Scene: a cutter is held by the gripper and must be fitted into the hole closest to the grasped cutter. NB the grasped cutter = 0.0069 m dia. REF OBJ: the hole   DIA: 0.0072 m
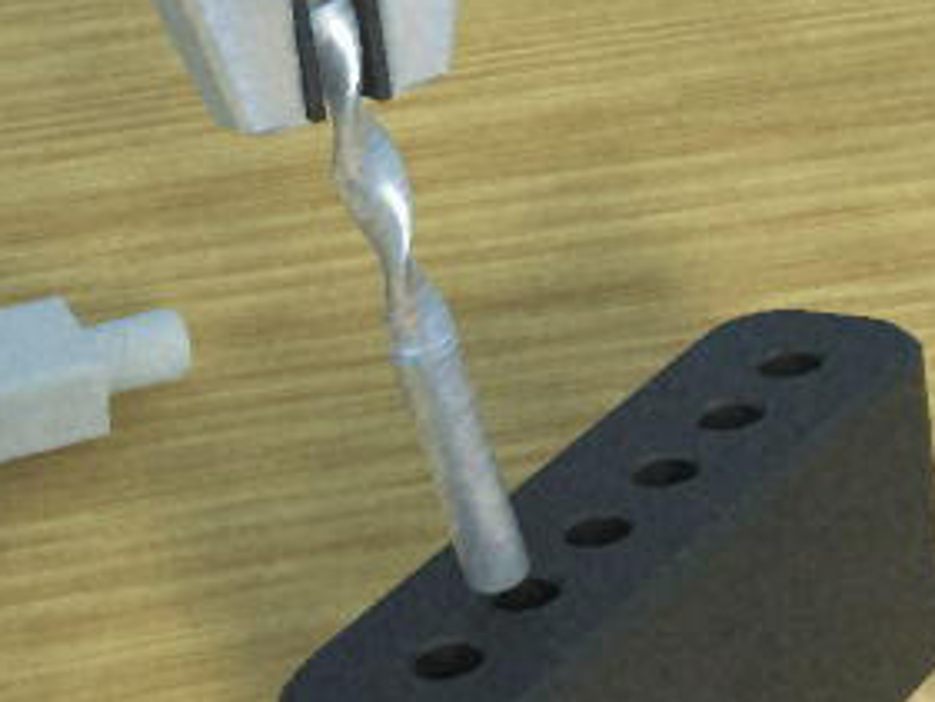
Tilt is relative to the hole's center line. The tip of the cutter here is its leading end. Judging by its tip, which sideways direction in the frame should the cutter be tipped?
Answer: Left
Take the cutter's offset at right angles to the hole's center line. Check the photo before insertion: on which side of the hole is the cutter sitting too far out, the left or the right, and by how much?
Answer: The left, 2.3 mm
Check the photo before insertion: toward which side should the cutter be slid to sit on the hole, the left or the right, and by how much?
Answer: The right, 2.3 mm
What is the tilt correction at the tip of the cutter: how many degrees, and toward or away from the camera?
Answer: 5° toward the camera
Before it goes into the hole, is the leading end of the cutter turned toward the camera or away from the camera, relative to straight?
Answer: away
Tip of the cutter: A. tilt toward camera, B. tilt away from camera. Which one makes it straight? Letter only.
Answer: A
